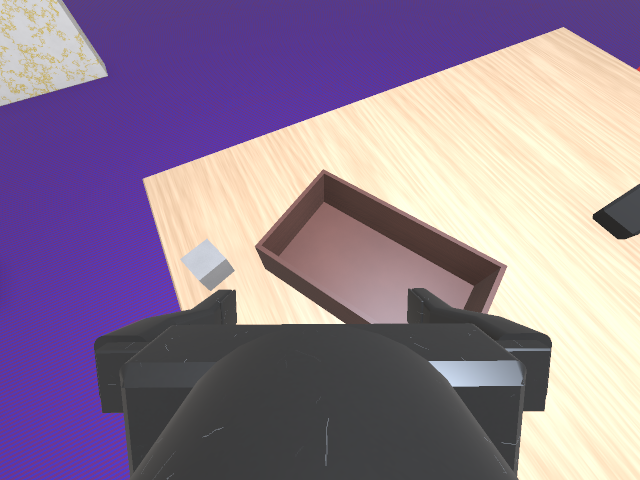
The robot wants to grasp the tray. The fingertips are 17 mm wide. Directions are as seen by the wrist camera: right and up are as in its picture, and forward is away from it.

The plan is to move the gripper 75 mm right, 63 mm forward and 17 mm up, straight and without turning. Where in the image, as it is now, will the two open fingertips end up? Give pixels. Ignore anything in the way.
[366, 261] and [485, 260]

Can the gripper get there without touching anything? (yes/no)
yes
